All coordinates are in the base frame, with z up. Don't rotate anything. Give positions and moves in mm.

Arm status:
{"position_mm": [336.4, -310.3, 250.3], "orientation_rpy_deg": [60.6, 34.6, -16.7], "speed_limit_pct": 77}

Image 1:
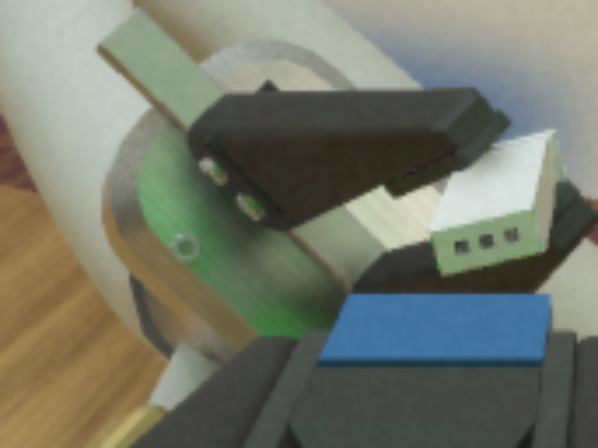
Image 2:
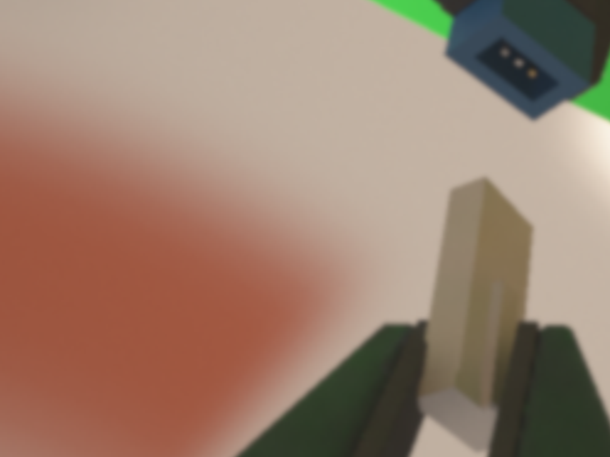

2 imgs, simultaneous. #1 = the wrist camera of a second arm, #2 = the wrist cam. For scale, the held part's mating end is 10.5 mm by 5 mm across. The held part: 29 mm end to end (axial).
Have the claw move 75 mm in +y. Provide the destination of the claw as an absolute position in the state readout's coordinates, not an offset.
[336.4, -235.3, 250.3]
